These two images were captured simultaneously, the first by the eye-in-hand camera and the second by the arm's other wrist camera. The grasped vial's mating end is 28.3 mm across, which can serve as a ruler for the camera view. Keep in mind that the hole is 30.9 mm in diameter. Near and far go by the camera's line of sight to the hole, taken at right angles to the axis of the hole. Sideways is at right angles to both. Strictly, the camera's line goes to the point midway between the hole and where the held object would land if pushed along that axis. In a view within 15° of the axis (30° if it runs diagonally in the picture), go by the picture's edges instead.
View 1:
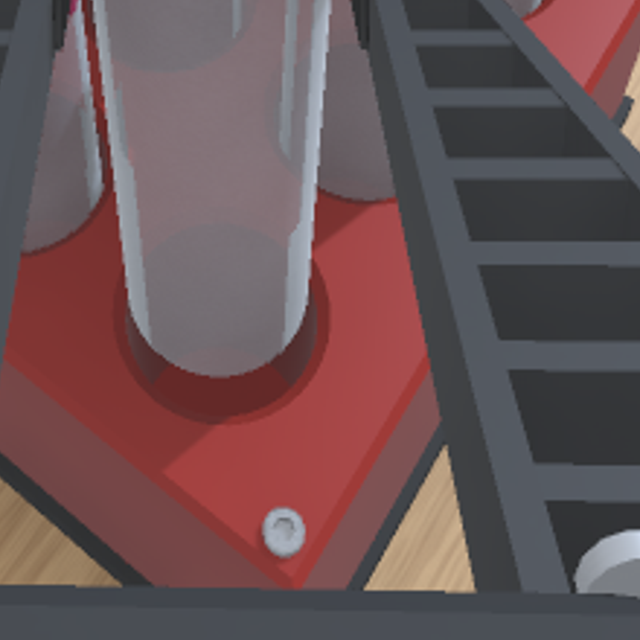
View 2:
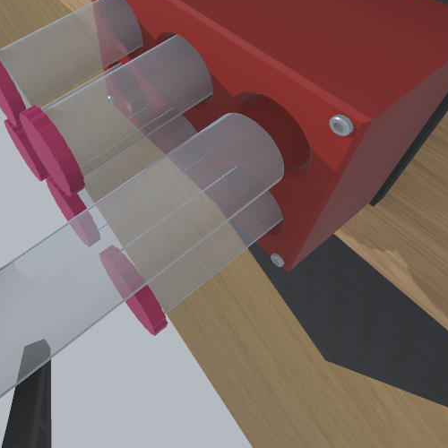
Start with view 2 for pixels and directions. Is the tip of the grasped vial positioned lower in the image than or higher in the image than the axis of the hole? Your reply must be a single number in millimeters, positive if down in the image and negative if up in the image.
0.1
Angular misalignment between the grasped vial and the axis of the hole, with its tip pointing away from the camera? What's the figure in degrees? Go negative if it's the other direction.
0
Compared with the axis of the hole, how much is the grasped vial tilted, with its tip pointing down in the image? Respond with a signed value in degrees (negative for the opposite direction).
0
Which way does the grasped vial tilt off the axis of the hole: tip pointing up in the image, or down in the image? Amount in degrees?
0 deg
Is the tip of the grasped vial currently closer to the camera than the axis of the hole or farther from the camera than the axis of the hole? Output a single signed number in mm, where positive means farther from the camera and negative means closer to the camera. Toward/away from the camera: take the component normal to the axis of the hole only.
1.0
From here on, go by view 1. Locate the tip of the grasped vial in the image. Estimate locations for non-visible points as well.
(217, 285)
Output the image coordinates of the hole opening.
(221, 309)
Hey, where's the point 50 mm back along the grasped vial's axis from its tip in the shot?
(213, 118)
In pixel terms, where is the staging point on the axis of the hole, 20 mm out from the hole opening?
(220, 251)
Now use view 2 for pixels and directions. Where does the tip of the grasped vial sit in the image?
(251, 147)
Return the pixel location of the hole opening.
(266, 136)
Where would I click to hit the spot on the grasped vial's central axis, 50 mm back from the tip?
(135, 231)
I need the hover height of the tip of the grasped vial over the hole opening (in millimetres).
6.7 mm
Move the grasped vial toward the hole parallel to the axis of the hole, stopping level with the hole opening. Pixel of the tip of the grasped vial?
(265, 137)
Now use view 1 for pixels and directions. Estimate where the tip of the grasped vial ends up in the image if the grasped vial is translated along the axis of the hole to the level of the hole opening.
(217, 304)
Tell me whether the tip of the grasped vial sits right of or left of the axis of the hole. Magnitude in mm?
left, 0.6 mm
